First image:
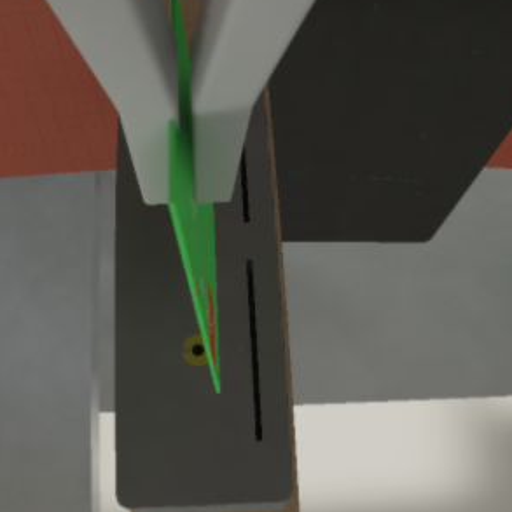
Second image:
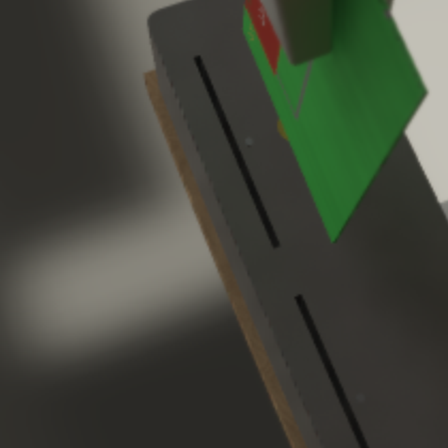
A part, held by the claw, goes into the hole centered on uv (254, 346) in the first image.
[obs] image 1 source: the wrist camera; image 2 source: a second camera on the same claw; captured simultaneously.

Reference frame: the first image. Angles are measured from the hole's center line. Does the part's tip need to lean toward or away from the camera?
It needs to lean away from the camera.
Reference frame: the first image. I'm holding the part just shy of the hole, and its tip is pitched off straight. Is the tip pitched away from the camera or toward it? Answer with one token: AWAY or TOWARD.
TOWARD
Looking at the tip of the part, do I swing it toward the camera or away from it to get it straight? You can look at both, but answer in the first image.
Away
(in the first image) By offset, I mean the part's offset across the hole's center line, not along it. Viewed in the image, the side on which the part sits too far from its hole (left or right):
Left
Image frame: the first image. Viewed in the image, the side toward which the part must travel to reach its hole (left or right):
Right
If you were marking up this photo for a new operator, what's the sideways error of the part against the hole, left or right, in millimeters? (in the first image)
Left, 8.4 mm
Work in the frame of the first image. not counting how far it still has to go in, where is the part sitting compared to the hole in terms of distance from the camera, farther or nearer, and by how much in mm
farther, 9.8 mm
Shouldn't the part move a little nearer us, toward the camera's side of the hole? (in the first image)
Yes
